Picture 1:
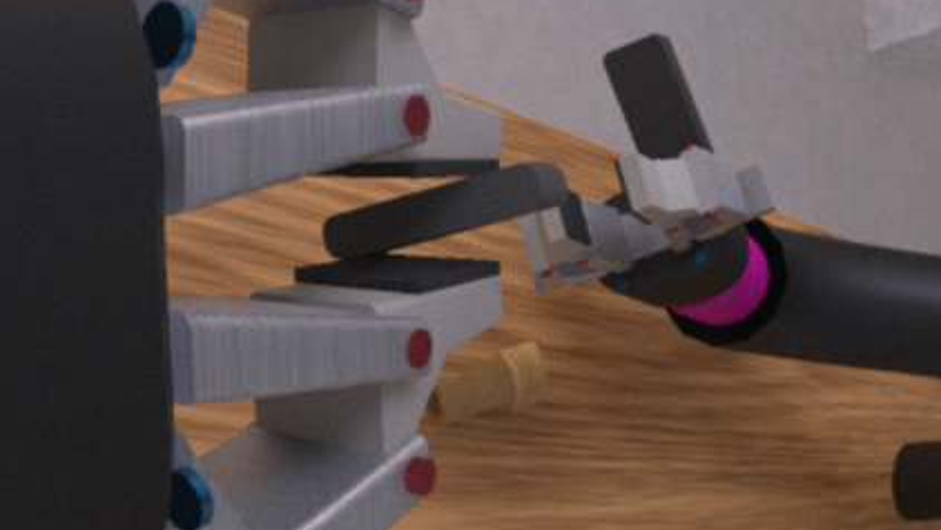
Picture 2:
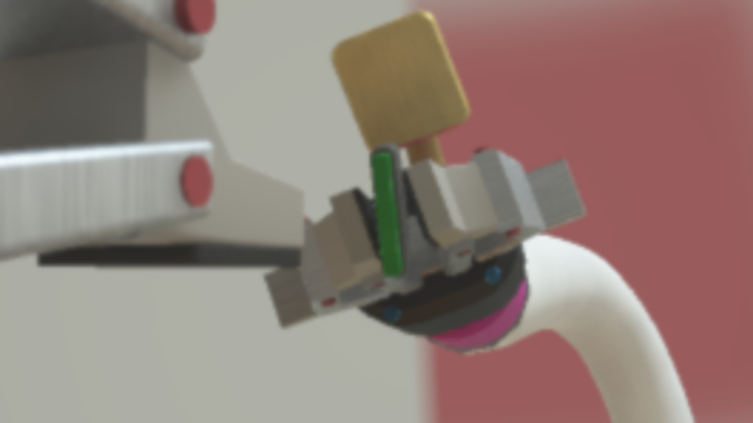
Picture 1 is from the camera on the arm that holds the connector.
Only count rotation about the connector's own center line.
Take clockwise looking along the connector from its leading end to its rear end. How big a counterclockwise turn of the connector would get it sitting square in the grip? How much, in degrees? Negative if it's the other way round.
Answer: 15.4
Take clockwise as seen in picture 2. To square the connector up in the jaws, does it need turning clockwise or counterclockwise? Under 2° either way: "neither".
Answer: counterclockwise
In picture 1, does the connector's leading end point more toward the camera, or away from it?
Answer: away
